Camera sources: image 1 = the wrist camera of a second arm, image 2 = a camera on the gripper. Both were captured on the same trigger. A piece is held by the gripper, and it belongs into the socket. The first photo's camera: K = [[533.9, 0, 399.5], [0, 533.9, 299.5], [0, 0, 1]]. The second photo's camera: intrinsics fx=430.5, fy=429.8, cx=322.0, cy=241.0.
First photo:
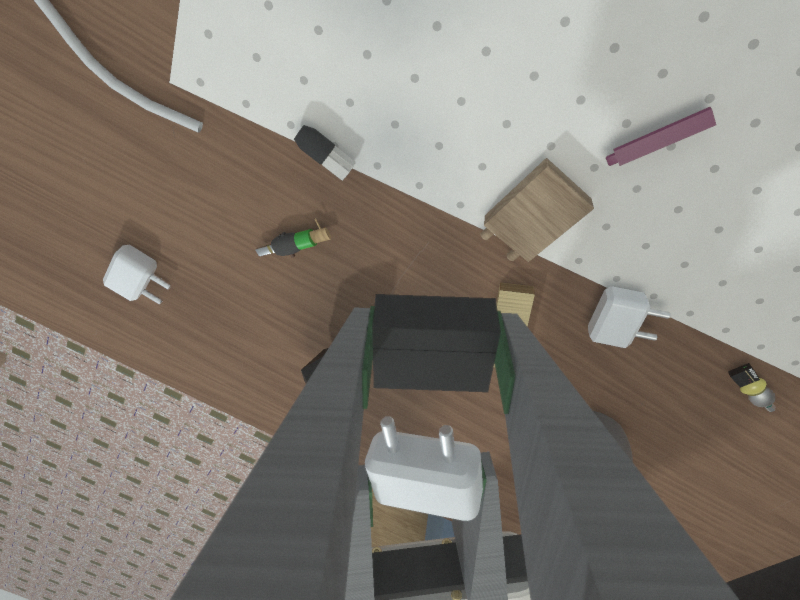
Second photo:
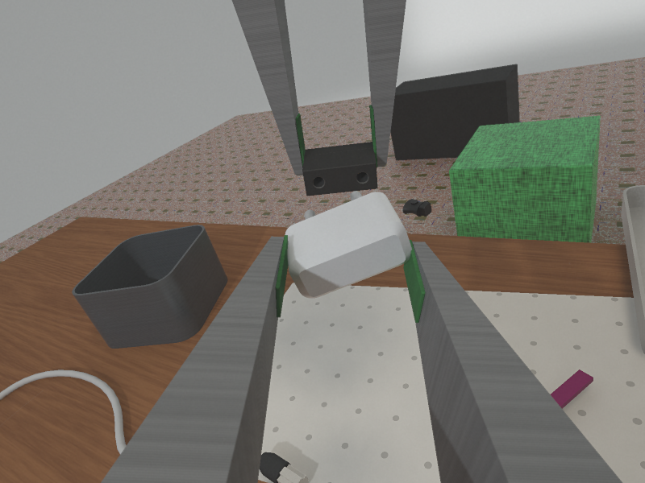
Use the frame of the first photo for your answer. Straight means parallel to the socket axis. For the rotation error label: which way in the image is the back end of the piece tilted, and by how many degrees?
Right, 9°

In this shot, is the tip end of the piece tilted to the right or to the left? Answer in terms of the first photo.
It's tilted to the left.

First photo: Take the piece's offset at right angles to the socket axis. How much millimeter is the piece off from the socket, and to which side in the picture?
3 mm to the left

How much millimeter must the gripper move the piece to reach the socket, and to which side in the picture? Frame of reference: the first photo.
3 mm to the right

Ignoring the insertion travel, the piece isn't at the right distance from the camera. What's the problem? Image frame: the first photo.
It's too close to the camera.
